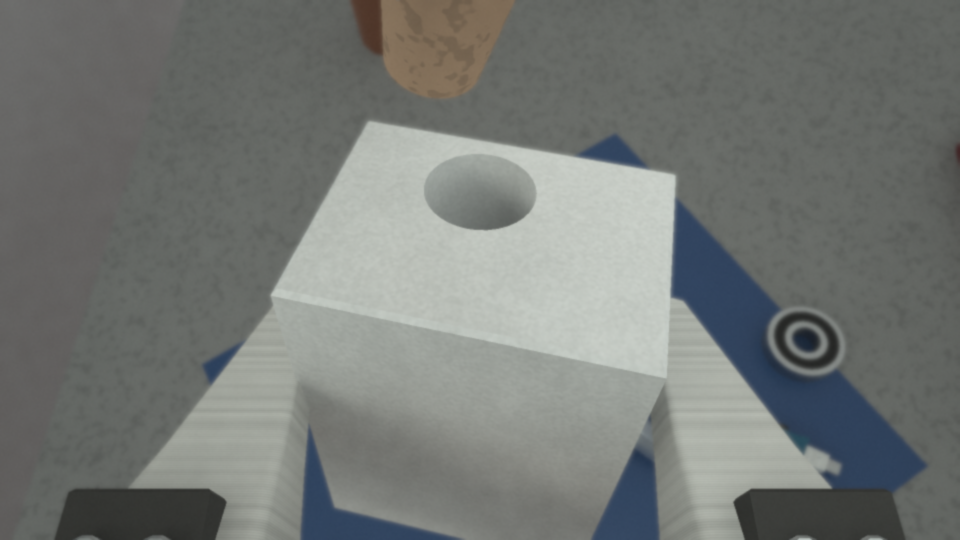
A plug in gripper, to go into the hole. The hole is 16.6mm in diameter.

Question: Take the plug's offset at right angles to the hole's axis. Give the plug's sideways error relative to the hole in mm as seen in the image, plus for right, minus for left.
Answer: -7 mm
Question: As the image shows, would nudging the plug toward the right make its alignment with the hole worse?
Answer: No
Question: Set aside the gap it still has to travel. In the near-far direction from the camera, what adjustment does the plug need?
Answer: Move it nearer the camera.
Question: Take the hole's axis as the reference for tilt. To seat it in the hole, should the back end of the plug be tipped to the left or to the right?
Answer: left
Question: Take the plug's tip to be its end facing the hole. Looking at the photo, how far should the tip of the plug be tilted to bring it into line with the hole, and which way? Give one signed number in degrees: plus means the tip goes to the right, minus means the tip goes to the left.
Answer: 10°
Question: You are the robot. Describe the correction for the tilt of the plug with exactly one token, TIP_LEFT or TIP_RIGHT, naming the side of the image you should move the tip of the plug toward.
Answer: TIP_RIGHT
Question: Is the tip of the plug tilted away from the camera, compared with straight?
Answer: Yes
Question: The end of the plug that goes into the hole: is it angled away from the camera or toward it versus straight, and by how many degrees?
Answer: Away from the camera, 13°
